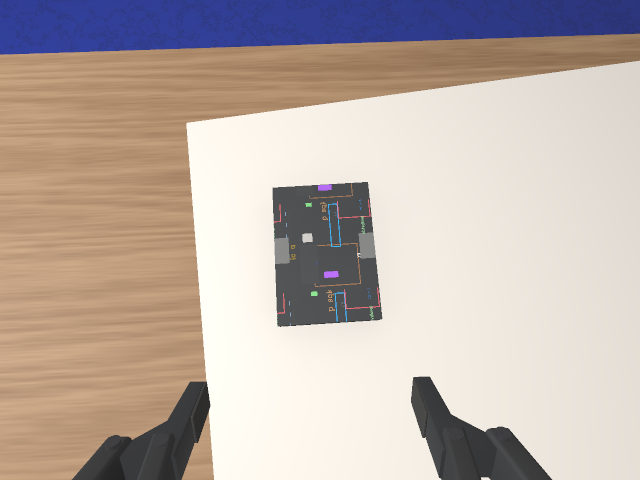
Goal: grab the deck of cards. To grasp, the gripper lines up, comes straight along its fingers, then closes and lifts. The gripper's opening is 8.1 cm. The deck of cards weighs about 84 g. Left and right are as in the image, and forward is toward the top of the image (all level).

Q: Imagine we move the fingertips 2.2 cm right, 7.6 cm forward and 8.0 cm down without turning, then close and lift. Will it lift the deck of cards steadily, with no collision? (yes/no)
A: no

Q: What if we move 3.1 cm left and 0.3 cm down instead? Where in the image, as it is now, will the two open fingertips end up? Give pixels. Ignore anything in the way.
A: [134, 392] and [333, 388]

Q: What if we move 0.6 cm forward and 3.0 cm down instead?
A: [227, 370] and [395, 366]

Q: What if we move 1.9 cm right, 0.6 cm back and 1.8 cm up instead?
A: [246, 418] and [479, 413]

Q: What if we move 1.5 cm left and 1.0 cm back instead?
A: [169, 420] and [376, 416]

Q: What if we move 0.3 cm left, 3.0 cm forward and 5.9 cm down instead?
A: [236, 322] and [377, 319]

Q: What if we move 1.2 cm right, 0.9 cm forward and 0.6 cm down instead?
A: [242, 368] and [435, 364]
